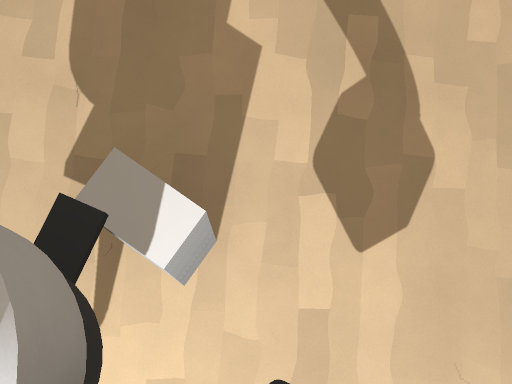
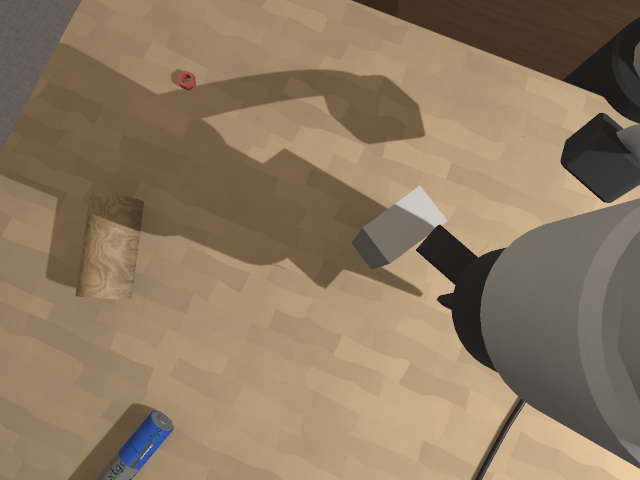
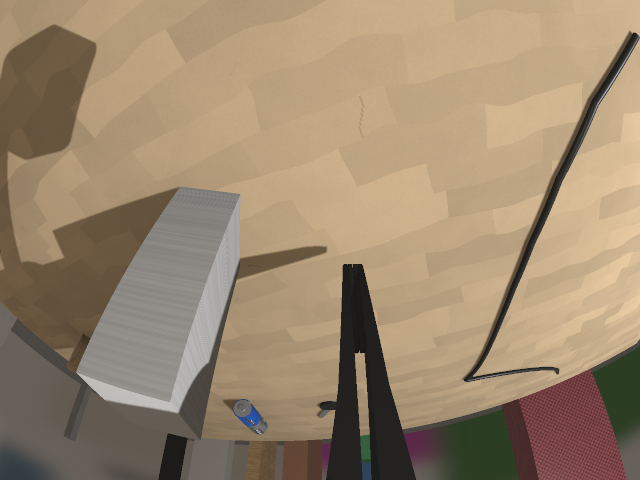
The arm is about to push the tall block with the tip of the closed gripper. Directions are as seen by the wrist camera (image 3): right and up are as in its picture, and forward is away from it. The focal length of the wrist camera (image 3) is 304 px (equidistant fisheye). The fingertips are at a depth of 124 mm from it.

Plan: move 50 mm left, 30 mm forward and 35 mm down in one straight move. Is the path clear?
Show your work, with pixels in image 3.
Path of the gripper's tip: (352, 266) to (251, 327)
Height above the table: 16 mm to 16 mm
Nothing is in the way.
Answer: Yes.

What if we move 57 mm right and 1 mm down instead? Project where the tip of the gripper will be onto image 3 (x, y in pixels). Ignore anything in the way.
(475, 266)

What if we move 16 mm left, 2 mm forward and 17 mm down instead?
(314, 306)

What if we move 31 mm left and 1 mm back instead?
(277, 266)

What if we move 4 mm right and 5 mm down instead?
(360, 278)

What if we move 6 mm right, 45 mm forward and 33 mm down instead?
(353, 316)

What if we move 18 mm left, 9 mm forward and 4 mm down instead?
(309, 273)

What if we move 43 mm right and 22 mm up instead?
(449, 214)
